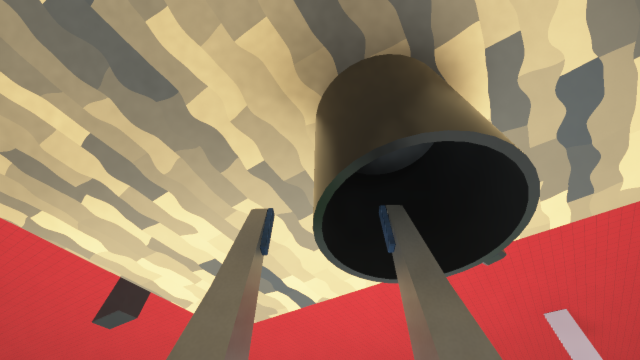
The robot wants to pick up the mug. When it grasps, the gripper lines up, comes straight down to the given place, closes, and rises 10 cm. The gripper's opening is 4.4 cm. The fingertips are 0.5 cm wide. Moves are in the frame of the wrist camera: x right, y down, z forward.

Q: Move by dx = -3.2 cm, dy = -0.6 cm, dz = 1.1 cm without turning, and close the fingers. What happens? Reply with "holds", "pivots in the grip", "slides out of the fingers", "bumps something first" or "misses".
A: bumps something first

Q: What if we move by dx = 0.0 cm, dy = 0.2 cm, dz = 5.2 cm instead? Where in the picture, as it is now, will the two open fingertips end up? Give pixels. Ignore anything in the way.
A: (288, 204) and (360, 202)

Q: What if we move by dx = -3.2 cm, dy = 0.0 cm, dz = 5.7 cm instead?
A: (238, 200) and (307, 199)

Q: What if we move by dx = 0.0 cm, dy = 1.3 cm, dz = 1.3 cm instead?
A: (279, 234) and (372, 232)

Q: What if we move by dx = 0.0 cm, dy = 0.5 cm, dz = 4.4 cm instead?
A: (287, 211) and (362, 209)

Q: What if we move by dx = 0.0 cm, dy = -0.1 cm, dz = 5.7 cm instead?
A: (289, 199) and (359, 198)

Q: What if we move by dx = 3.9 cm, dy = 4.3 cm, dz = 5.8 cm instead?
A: (350, 267) and (419, 265)

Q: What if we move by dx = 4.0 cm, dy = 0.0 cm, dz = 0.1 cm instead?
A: (368, 211) and (473, 208)

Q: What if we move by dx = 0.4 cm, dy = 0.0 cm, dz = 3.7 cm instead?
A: (293, 204) and (372, 202)
